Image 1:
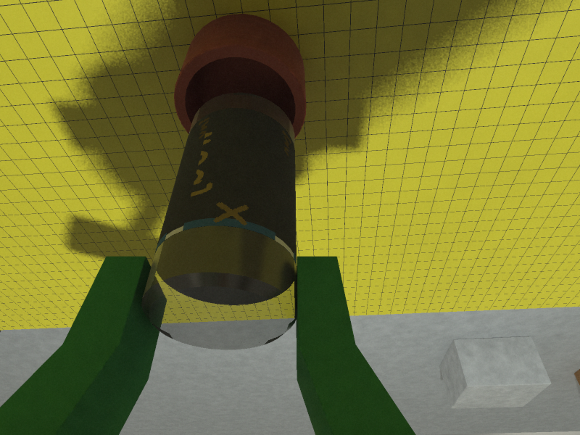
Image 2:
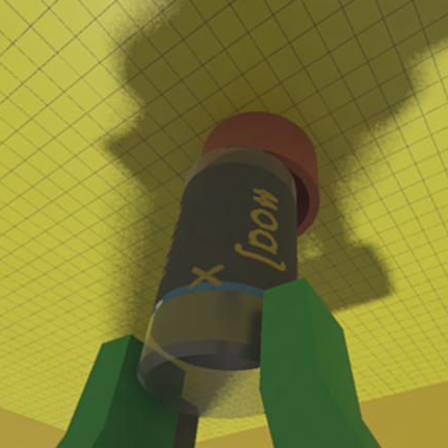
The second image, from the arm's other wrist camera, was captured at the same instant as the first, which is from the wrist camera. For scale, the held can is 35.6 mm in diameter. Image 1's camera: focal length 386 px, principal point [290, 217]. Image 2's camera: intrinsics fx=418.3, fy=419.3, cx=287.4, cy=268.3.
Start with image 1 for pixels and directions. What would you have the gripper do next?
Shift the held can 2.2 mm left and 8.6 mm to the near side. Then push it straight in.
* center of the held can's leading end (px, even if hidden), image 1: [243, 135]
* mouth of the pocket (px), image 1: [240, 110]
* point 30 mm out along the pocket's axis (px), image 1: [231, 170]
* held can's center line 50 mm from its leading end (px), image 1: [229, 251]
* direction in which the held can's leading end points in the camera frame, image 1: [0.00, -0.75, 0.66]
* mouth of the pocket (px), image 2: [256, 204]
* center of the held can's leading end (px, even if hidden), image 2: [241, 189]
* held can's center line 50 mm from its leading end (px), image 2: [227, 314]
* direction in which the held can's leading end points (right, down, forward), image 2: [0.00, -0.75, 0.66]
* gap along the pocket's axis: 1.9 mm
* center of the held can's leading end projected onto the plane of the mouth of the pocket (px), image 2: [242, 185]
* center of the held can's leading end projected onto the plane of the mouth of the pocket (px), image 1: [244, 132]
